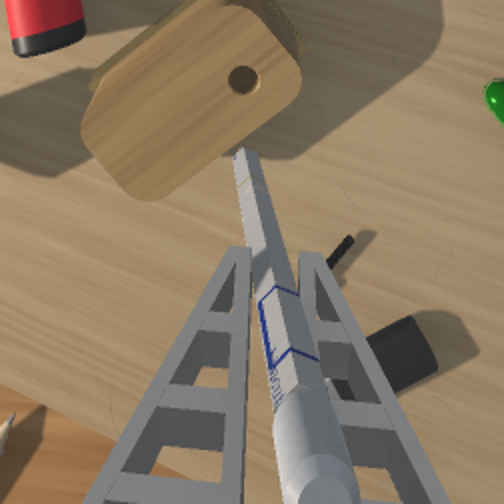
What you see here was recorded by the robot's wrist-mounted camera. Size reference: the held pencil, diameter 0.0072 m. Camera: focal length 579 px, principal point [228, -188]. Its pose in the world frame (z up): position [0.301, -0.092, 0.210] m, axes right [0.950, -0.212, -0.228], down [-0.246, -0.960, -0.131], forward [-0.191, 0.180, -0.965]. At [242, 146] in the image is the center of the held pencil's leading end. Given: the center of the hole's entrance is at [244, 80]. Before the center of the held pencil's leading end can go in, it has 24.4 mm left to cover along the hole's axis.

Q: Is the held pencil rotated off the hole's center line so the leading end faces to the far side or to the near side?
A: Far side
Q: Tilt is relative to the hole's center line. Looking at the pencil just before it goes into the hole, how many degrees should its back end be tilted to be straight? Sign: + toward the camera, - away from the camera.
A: -19°
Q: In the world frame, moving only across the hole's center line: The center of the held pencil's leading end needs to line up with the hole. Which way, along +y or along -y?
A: +y
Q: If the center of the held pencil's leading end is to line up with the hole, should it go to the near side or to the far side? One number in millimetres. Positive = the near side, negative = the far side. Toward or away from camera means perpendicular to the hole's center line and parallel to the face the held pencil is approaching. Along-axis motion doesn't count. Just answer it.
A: +4
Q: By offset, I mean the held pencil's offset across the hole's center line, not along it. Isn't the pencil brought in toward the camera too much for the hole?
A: No
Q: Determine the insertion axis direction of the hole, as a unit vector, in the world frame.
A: [-0.12, 0.25, -0.96]
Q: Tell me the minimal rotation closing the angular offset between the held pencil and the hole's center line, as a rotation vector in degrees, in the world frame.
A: [17, -10, -5]
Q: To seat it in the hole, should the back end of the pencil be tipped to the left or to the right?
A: left
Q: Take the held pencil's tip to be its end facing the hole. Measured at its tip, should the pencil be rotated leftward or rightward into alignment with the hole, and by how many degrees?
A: Rightward, 5°
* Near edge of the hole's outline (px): [244, 66]
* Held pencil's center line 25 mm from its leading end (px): [250, 181]
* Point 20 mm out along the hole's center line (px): [242, 120]
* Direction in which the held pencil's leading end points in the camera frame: [-0.05, 0.24, 0.97]
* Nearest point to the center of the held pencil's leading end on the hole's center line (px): [241, 130]
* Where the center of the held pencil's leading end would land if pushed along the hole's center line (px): [244, 94]
